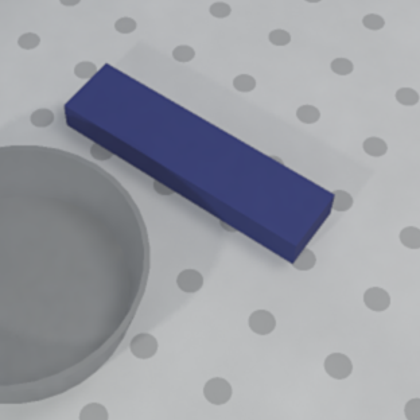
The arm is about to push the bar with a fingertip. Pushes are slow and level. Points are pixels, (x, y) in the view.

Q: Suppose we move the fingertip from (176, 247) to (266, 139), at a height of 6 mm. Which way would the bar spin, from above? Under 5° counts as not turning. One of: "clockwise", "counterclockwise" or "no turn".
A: counterclockwise
